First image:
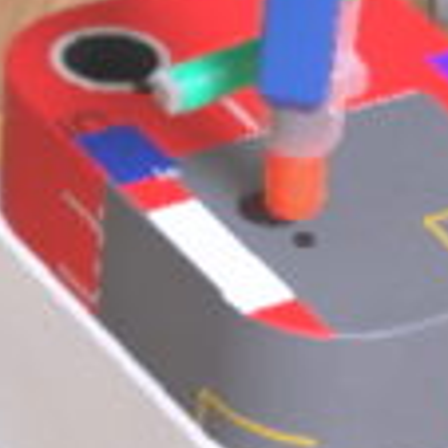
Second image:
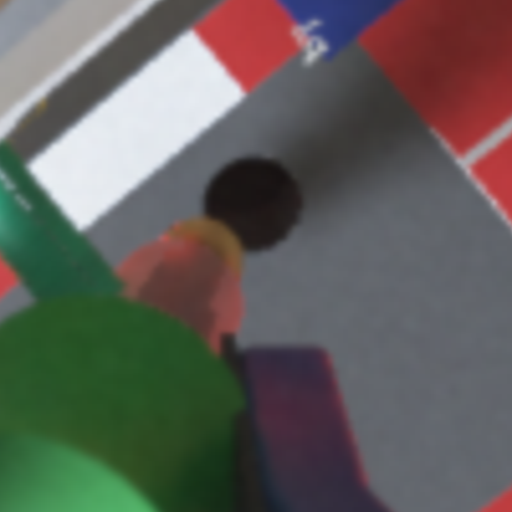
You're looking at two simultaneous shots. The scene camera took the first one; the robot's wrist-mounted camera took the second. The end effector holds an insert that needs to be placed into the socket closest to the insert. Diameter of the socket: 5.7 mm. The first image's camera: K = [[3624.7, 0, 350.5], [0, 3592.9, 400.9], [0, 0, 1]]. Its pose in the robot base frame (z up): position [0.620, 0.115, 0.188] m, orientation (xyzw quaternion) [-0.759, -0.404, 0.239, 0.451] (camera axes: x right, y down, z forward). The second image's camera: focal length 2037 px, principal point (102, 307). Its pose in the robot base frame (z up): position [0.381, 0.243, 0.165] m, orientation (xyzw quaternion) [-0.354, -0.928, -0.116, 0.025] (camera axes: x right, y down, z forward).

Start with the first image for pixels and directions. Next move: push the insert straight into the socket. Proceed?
No. Swing the insert's back end 11 degrees away from the camera, pivoting on its tip. Shift the insert 2.1 mm left and 3.3 mm away from the camera. Then guide it straight in.
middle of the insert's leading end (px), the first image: (293, 200)
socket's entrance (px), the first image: (268, 208)
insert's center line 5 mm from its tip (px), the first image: (296, 160)
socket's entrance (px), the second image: (252, 204)
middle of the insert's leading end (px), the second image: (201, 258)
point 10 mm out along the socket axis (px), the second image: (264, 253)
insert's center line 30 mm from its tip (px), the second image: (96, 447)
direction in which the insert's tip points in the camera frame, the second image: [0.20, -0.30, 0.93]
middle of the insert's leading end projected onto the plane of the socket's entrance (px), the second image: (198, 242)
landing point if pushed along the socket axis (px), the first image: (290, 231)
